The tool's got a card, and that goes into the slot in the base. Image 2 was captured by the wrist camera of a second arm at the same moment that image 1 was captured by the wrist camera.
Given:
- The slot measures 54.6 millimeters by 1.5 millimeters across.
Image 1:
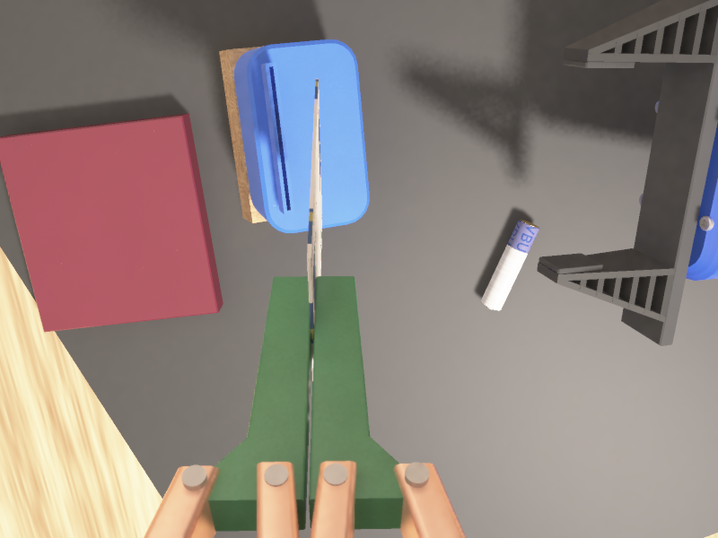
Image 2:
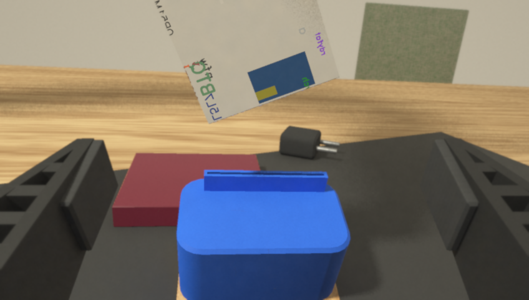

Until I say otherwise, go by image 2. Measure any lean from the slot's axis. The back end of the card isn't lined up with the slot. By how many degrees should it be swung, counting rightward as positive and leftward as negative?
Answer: +26.7°
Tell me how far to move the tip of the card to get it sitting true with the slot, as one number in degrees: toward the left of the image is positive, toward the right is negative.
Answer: 26.7°
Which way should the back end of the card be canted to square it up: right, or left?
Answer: It should be canted right.
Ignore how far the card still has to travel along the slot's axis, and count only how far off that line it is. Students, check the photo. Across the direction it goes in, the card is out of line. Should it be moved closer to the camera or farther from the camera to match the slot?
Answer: Farther
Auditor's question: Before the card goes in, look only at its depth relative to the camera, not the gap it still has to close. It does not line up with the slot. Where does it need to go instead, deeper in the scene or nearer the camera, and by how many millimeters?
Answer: Deeper in the scene, 4.7 mm
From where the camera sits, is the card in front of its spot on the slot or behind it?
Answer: in front
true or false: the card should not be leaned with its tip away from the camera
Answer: false
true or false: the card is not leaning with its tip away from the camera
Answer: true
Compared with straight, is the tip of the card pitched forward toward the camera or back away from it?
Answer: The tip is pitched forward toward the camera.
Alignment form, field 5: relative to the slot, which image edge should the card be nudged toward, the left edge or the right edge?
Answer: Right edge
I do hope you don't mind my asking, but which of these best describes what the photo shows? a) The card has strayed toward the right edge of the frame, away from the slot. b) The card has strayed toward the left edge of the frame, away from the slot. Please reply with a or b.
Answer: b
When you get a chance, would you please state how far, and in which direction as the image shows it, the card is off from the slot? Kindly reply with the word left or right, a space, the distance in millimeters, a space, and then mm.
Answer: left 1.4 mm
